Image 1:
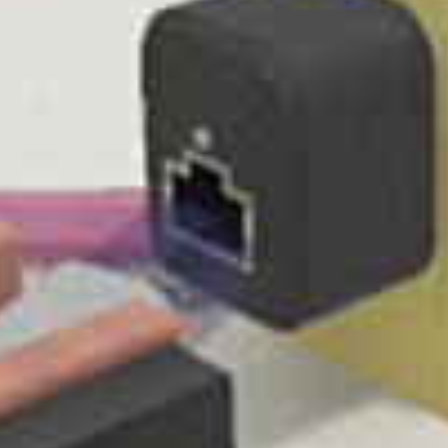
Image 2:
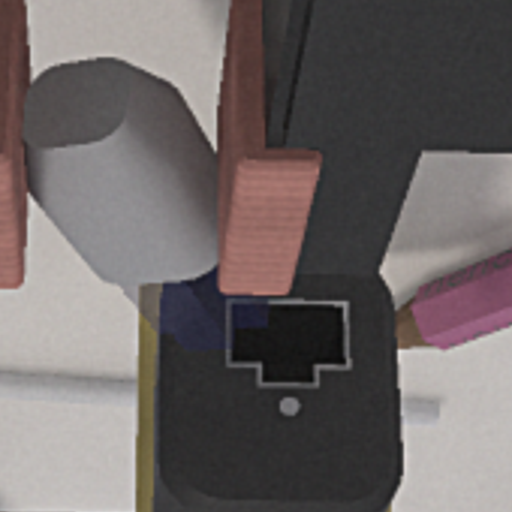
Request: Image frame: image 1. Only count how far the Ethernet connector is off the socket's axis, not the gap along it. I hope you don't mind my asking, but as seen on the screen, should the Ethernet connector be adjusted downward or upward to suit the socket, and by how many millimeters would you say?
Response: Upward, 3.4 mm

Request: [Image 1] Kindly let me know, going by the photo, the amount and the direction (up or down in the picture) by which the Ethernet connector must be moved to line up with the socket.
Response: Up, 3.4 mm

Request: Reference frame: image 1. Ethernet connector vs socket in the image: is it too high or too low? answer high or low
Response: low

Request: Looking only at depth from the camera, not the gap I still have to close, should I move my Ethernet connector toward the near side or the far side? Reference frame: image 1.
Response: Toward the far side.

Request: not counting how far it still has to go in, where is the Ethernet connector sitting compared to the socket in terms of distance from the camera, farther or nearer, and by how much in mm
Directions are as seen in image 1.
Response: nearer, 7.6 mm

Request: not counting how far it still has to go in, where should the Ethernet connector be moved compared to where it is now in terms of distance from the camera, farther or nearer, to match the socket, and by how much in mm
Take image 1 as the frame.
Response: farther, 7.6 mm

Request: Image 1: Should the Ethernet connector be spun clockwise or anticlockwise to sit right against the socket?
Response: anticlockwise

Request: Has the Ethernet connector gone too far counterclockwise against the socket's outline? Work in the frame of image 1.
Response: No

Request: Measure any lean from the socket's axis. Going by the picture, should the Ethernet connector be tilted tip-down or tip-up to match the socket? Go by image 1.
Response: tip-down

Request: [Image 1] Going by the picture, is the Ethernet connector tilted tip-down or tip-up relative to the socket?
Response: tip-up

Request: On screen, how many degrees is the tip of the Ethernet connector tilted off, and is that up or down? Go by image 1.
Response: 12°, up

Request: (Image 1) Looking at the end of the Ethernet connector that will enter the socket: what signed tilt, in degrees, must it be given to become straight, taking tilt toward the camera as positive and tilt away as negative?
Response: 19°

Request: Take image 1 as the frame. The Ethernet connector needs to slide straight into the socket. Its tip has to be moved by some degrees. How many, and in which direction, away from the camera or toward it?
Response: 19 degrees, toward the camera.
